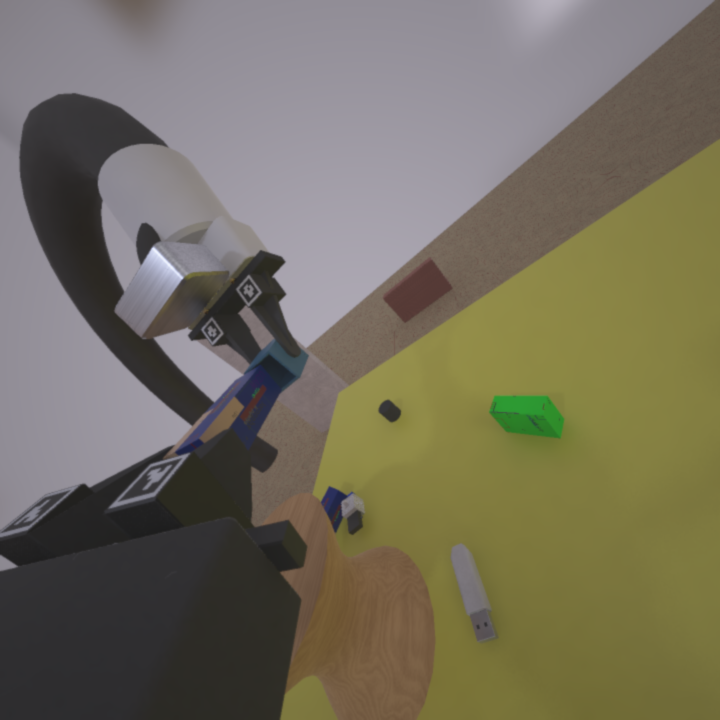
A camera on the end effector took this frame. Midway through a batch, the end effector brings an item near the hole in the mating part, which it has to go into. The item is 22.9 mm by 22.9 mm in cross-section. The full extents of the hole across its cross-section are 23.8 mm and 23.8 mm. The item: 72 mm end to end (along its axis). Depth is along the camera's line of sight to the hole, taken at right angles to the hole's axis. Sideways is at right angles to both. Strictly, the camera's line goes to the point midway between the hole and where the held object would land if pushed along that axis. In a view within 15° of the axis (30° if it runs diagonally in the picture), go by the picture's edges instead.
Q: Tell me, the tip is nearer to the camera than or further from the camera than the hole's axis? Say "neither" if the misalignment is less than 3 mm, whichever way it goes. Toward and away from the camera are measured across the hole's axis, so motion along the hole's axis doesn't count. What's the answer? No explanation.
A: Further

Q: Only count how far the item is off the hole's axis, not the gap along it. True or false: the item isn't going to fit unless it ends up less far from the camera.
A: True

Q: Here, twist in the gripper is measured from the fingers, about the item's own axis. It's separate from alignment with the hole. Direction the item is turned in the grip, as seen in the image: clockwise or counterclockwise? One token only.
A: counterclockwise

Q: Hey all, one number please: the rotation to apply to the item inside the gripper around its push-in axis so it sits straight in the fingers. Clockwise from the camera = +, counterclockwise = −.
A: 11°

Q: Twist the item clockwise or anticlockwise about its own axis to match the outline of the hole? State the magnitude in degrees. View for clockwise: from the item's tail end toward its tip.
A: 10° anticlockwise

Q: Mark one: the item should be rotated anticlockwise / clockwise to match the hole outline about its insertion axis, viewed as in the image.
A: anticlockwise

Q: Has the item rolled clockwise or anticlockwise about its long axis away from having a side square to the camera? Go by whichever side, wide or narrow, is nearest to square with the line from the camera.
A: Clockwise

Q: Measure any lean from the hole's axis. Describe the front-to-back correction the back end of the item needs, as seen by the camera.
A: Leaning away from the camera

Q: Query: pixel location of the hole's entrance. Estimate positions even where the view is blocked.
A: (271, 375)

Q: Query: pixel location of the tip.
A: (258, 385)

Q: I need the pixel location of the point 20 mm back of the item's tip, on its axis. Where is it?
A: (247, 401)

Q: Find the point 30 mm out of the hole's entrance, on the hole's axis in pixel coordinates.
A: (255, 403)

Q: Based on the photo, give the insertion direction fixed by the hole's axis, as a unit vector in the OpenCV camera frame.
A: [0.03, -0.51, 0.86]

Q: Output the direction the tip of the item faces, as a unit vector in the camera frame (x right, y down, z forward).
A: [0.02, -0.42, 0.91]

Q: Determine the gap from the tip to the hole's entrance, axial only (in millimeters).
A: 3.8

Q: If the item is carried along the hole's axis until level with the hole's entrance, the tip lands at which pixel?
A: (260, 381)

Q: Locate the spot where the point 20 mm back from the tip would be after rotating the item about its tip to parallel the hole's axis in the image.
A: (247, 403)

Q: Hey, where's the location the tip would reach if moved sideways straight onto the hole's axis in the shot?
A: (270, 378)
